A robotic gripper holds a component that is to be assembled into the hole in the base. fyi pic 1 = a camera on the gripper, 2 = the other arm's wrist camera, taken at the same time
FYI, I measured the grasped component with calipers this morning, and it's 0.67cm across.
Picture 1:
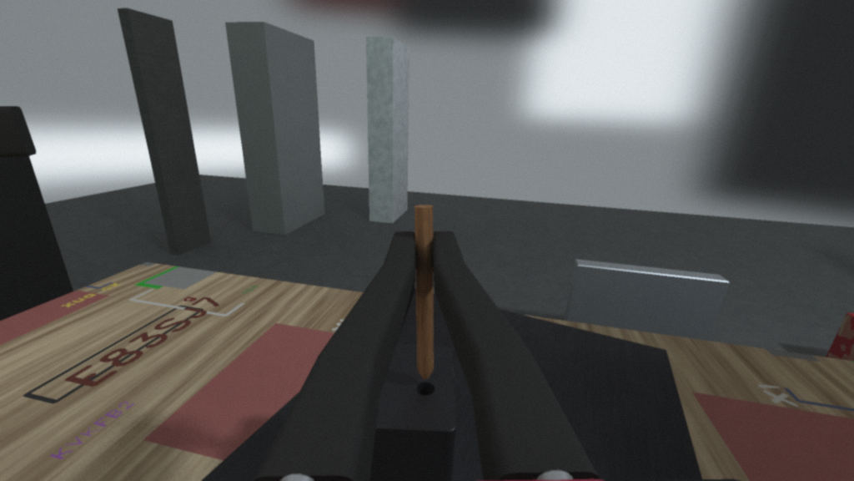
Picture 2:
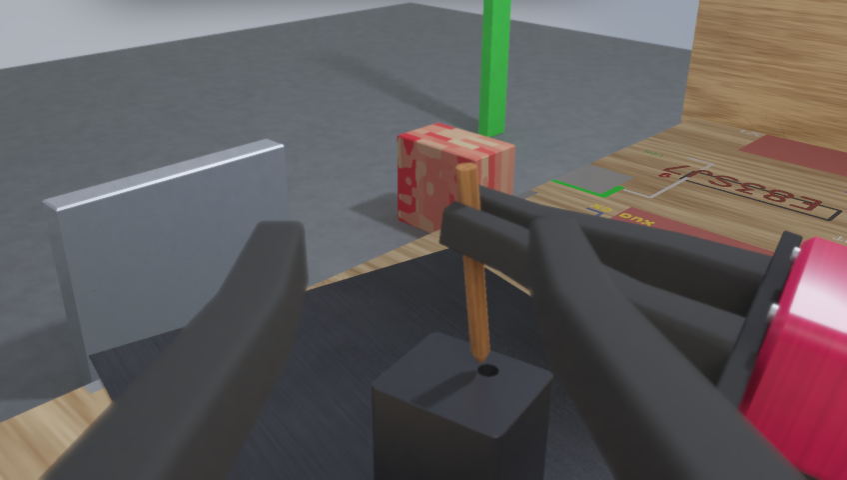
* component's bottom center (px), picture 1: [425, 377]
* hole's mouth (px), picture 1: [425, 388]
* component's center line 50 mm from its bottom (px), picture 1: [424, 262]
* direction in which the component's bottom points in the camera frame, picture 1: [0.01, 0.97, 0.25]
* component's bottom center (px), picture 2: [481, 360]
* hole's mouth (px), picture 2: [488, 370]
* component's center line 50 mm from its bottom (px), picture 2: [471, 229]
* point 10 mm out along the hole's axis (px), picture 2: [489, 346]
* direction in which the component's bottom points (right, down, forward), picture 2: [0.09, 0.90, 0.42]
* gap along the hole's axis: 3.2 mm
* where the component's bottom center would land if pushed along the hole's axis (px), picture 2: [480, 368]
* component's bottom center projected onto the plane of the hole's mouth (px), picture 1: [425, 383]

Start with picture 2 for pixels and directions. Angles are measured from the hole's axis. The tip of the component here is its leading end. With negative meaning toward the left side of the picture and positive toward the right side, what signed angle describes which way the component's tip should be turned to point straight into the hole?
-5.8°

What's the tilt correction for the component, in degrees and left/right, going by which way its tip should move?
5.8° left

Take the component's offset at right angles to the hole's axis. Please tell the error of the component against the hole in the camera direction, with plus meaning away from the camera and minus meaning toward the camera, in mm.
+1.1 mm

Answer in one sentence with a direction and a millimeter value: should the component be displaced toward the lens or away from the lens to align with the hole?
It should be displaced 1.1 mm toward the lens.

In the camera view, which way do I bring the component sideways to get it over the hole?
To the right

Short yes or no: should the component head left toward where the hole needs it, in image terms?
No

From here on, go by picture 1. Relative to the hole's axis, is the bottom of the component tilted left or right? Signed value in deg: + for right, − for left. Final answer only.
2.5

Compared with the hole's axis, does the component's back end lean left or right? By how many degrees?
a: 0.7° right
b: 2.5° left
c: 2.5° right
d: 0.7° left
b
